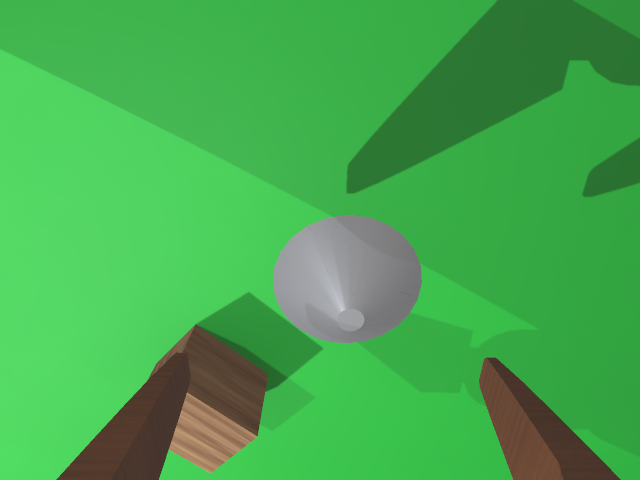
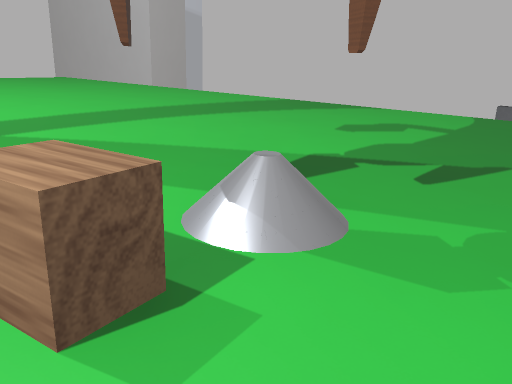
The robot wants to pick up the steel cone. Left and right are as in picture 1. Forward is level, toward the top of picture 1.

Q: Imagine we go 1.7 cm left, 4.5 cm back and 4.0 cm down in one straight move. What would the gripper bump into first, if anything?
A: The wooden block
